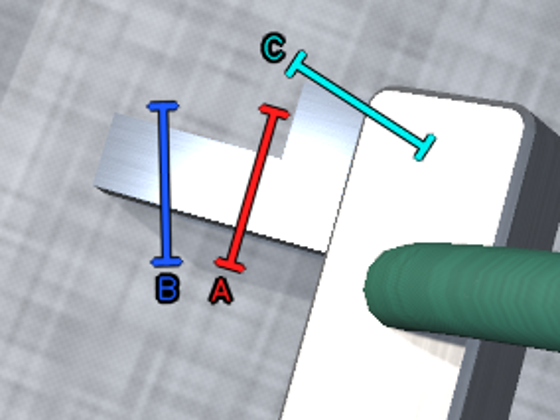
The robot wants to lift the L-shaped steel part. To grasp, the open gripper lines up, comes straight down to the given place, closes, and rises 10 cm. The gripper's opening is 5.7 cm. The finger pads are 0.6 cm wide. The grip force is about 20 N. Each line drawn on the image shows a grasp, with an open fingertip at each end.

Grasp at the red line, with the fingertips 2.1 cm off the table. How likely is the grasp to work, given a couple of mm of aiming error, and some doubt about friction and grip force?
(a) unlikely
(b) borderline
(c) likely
c
